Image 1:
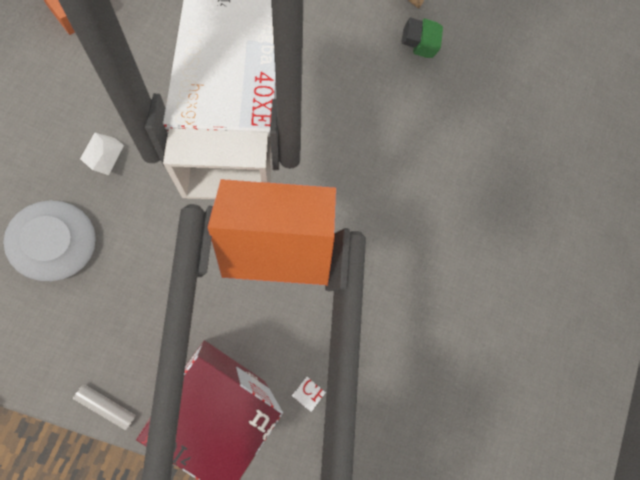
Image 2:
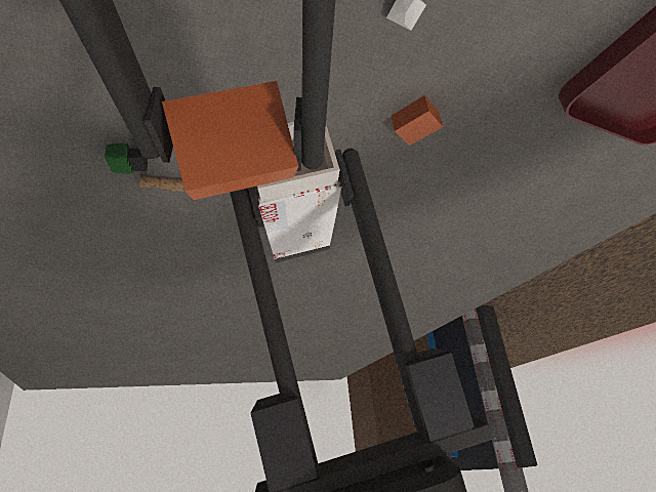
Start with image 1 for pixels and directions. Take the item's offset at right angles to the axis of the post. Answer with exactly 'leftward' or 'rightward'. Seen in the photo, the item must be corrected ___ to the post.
leftward
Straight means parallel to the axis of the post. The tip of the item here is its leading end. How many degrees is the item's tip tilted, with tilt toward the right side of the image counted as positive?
5.1°
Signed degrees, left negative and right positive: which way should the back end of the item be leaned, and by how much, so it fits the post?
+5.1°
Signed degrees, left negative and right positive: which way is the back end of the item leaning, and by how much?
-5.1°
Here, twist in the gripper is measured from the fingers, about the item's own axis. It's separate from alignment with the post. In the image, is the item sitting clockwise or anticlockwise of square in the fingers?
anticlockwise
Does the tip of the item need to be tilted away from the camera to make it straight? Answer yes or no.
no
